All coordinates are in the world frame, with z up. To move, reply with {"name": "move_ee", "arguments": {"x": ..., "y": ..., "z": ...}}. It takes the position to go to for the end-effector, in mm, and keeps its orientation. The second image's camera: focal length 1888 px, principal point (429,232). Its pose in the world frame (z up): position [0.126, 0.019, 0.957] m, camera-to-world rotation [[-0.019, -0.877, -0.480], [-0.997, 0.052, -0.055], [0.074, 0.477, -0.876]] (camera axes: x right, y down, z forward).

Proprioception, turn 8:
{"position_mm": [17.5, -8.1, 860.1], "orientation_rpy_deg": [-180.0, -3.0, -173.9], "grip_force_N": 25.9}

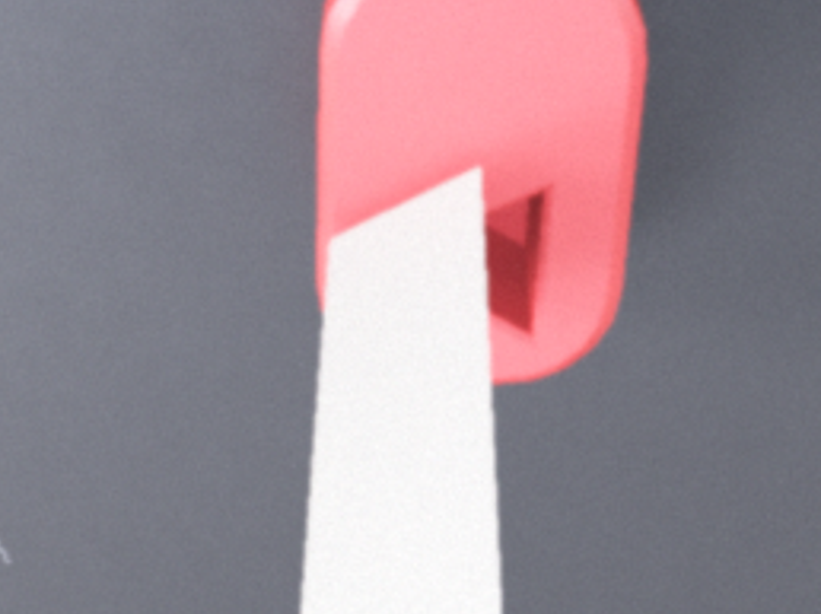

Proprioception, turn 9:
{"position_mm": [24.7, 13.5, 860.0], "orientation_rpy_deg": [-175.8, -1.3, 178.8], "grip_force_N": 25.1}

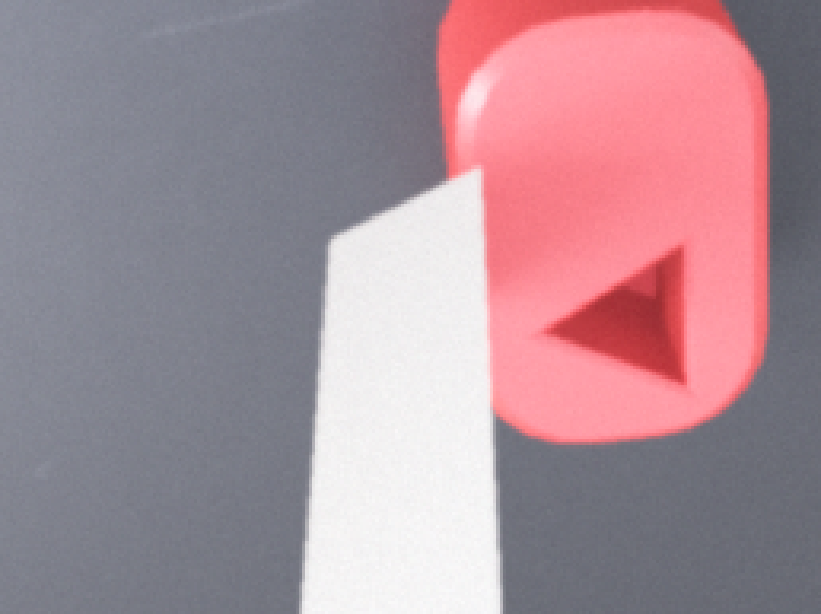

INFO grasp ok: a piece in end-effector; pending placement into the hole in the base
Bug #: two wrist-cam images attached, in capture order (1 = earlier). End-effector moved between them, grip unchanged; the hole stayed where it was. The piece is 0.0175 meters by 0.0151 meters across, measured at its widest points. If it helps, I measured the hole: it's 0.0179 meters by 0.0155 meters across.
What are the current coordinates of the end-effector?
[24.7, 13.5, 860.0]
